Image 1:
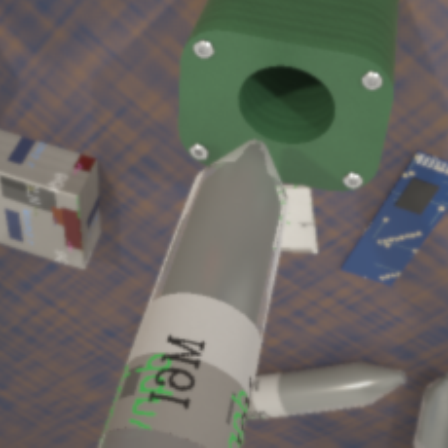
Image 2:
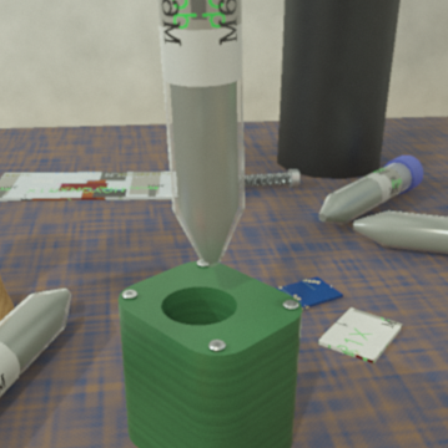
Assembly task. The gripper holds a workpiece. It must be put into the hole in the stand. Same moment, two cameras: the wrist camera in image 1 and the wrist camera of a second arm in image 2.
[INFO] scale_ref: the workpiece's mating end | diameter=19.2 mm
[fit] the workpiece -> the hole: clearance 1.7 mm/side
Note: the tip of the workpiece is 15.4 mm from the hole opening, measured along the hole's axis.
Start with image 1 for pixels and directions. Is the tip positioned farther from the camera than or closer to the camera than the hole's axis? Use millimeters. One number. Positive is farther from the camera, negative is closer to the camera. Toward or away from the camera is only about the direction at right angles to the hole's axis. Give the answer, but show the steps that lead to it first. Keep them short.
Image 1: tip at (256, 148), hole at (286, 106)
Image 2: tip at (211, 262), hole at (199, 305)
Let g be the gap along the axis, d the offset away from image 1's camera, and s the offset to the right in image 1
s ≈ -4.1 mm
In image 1 it looks 10.6 mm out along the axis: 0.62 g + 0.78 d + 0.01 s = 10.6
In image 2 it looks 3.5 mm across the axis (right is positive): 0.81 d - 0.59 s = 3.5
Solving: g = 15.5 mm, d = 1.3 mm
=> 1.3
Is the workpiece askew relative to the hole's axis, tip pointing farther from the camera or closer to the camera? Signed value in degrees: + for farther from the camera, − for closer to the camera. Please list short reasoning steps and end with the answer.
If it were straight, the workpiece would be seen about 42° from end-on
It's seen about 38° from end-on
Its rear end leans 42 - 38 = 4° closer to the camera, so its tip points farther from the camera
=> 4
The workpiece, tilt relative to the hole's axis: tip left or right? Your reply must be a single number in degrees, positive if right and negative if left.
1
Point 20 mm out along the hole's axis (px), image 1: (272, 163)
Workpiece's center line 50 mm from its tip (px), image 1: (204, 324)
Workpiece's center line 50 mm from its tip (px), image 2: (203, 84)
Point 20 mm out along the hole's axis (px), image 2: (198, 244)
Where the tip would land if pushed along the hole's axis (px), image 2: (211, 309)
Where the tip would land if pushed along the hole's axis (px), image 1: (268, 105)
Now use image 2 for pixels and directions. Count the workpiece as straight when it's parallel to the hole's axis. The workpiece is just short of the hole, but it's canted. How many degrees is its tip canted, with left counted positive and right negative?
-2°
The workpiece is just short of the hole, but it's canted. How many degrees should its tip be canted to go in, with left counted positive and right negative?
+2°
